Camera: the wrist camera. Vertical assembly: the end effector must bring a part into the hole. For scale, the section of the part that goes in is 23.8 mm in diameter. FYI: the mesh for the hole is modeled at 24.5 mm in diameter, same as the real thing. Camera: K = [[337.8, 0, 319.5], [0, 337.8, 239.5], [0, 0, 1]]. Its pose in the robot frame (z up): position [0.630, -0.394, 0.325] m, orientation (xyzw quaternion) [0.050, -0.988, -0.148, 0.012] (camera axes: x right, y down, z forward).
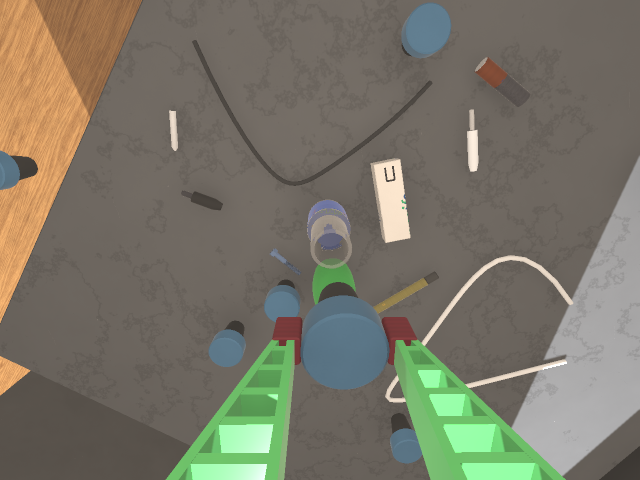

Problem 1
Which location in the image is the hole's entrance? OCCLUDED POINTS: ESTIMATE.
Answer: (331, 249)
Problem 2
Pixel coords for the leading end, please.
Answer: (338, 299)
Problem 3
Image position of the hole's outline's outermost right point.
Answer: (348, 247)
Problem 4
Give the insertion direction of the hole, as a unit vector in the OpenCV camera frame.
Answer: [-0.01, -0.29, 0.96]
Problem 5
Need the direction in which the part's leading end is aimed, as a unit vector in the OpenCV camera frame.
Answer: [-0.01, -0.29, 0.96]
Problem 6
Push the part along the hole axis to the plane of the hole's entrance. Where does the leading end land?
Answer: (331, 249)
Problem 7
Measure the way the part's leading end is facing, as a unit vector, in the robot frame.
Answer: [0.00, 0.00, -1.00]
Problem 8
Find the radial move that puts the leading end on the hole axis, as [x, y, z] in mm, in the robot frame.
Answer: [0.1, 0.2, 0.0]
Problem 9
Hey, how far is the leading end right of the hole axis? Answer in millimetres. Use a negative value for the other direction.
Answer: 0.2
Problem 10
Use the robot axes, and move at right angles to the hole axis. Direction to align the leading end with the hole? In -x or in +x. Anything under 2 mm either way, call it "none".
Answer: none
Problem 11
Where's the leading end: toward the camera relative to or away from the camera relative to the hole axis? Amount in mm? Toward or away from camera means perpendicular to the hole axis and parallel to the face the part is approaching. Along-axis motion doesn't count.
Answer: 0.2 mm toward
